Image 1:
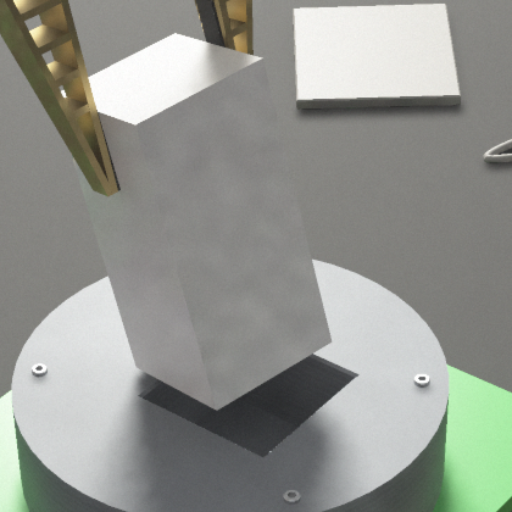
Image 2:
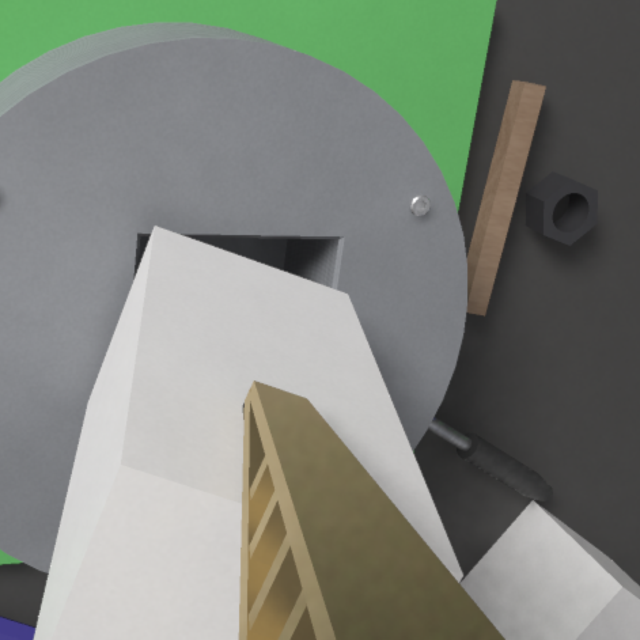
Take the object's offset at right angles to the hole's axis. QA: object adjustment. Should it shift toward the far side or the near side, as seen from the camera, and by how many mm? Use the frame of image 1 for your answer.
Near side, 4.2 mm

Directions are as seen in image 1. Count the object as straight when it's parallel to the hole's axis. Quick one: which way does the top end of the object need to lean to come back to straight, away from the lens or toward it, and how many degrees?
Toward the lens, 8°

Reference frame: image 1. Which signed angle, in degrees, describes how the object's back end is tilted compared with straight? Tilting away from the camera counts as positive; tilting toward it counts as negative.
+8°

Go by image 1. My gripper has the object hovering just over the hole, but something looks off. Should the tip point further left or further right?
Further left.

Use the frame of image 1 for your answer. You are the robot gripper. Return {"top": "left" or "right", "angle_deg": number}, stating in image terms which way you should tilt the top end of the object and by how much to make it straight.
{"top": "right", "angle_deg": 12}

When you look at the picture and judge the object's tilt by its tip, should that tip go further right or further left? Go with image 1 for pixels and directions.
The tip should go further left.

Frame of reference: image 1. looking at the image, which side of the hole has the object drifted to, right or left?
left

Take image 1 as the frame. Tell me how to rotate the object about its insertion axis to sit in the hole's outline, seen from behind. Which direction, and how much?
Counterclockwise, 15 degrees
